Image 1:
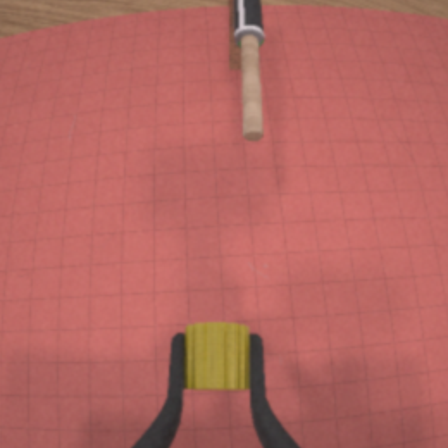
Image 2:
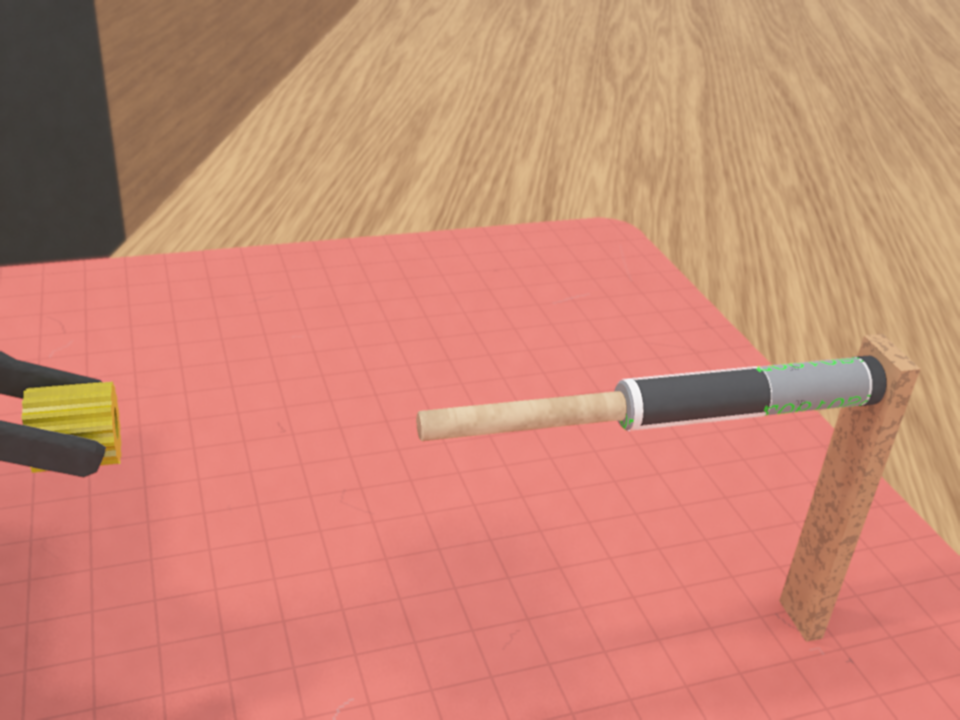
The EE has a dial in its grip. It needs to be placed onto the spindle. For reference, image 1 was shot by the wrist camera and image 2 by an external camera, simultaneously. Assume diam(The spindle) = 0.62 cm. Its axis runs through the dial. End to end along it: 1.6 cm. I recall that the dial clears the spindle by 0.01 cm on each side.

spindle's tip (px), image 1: (253, 136)
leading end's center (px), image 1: (217, 328)
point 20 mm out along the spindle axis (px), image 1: (255, 194)
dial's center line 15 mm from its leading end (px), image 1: (216, 386)
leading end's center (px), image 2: (116, 422)
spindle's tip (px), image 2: (418, 426)
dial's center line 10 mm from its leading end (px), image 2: (61, 428)
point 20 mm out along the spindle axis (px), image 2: (319, 436)
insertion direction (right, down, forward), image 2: [0.96, -0.08, 0.25]
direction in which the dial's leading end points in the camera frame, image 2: [0.96, -0.08, 0.25]
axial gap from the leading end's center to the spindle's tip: 58.2 mm
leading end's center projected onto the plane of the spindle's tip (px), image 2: (408, 395)
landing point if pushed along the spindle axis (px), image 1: (218, 136)
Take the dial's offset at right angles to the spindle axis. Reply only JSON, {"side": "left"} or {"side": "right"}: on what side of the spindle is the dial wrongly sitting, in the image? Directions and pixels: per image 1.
{"side": "left"}
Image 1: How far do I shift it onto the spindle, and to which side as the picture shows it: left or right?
10.5 mm to the right
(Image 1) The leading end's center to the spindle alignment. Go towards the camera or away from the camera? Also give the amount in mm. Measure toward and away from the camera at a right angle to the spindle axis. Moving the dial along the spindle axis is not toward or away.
away, 0.6 mm
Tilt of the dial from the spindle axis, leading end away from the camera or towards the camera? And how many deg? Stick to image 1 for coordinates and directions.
0°
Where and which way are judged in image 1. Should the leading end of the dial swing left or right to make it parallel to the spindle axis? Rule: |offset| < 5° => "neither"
neither
